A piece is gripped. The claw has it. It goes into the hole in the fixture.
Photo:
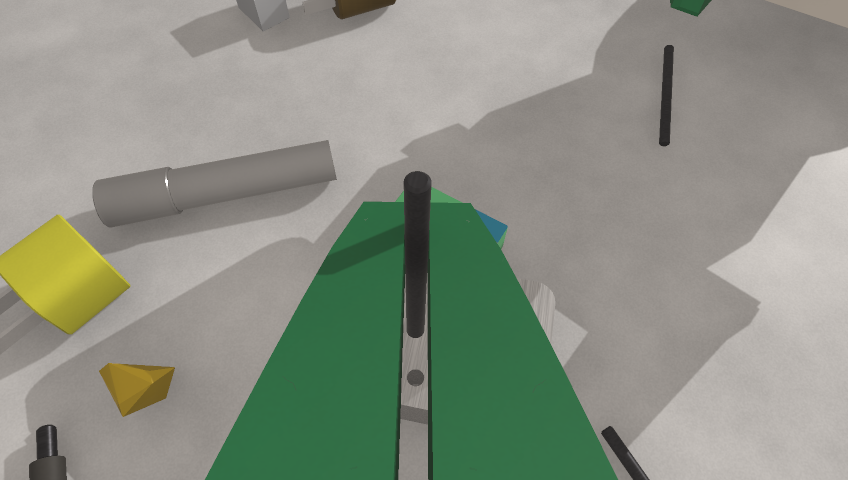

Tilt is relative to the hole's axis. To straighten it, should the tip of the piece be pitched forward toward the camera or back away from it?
The tip should be pitched back away from the camera.
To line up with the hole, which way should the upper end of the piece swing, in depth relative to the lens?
Toward the lens
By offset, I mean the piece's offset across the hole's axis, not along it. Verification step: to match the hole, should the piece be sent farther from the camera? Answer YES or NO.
YES
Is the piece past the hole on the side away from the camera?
No
